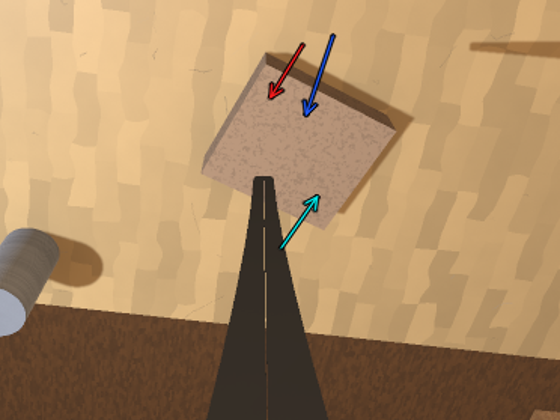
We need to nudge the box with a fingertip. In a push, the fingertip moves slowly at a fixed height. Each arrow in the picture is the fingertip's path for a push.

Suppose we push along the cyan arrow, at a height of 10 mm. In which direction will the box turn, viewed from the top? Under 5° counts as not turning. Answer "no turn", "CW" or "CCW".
CCW

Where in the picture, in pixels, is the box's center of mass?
(295, 143)

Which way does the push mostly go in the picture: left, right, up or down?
up
